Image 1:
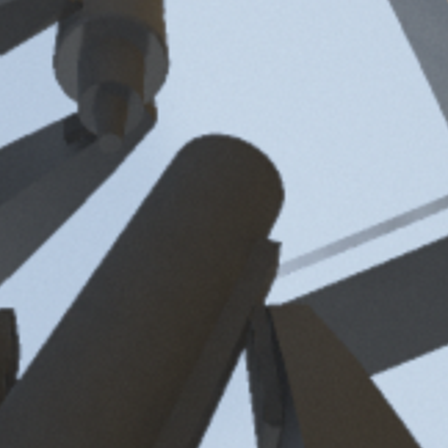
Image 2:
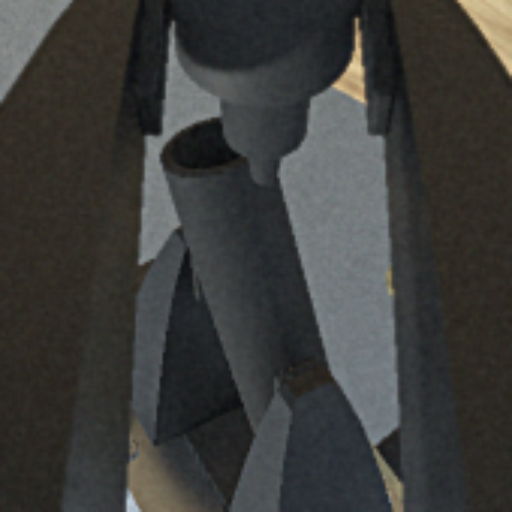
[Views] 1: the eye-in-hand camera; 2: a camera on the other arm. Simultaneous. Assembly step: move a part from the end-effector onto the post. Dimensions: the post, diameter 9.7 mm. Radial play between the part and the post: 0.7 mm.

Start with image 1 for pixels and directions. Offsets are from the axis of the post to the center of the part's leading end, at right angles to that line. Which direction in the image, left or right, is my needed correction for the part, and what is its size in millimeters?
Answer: Left, 14 mm
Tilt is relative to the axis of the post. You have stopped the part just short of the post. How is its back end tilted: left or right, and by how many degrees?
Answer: Left, 23°
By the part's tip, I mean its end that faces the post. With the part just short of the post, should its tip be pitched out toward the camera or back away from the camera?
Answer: Out toward the camera
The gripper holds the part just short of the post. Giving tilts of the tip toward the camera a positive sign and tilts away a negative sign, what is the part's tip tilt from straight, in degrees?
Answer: -3°
